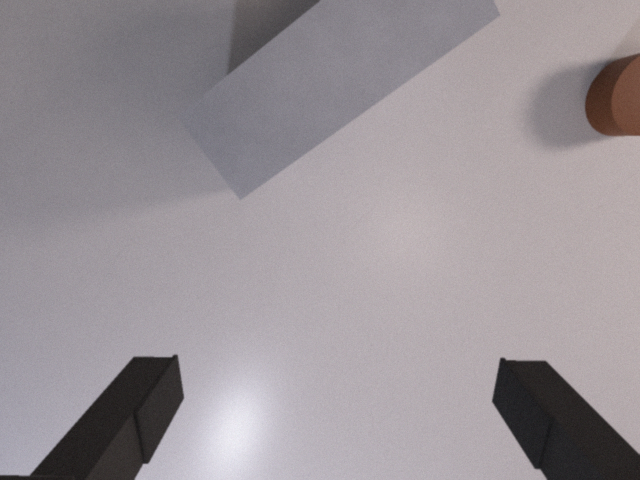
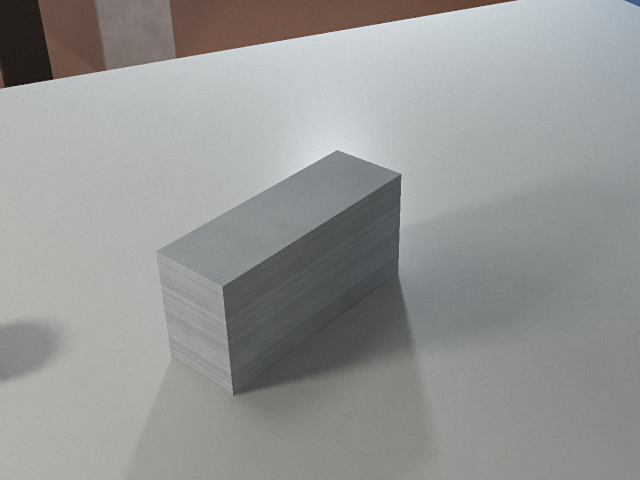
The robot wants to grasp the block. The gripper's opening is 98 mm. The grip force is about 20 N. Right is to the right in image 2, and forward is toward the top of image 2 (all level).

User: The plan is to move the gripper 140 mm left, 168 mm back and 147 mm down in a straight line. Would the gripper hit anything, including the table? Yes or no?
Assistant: No
